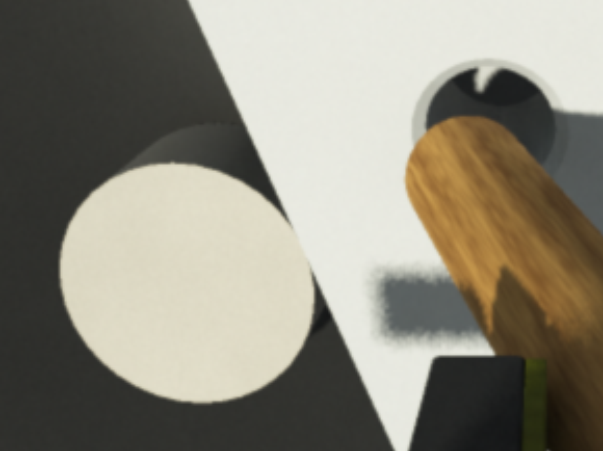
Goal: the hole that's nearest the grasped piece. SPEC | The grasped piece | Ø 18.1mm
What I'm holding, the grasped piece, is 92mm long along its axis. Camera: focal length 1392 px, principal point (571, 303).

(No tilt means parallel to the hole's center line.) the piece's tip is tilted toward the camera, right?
no

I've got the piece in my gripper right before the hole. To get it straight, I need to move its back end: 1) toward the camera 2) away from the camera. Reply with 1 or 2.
2

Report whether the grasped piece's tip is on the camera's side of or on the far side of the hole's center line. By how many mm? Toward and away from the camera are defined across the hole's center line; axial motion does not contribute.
Far side, 4.2 mm

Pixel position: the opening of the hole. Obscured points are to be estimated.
(490, 133)

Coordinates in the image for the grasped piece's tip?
(466, 176)

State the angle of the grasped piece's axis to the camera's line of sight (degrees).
21 deg

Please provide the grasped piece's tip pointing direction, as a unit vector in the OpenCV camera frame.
[-0.27, -0.37, 0.89]

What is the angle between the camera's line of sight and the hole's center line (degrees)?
24 deg

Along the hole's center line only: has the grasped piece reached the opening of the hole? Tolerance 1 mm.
No

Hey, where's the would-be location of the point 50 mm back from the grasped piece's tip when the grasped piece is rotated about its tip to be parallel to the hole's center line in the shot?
(438, 364)

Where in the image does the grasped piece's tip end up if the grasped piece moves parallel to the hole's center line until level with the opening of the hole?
(469, 156)
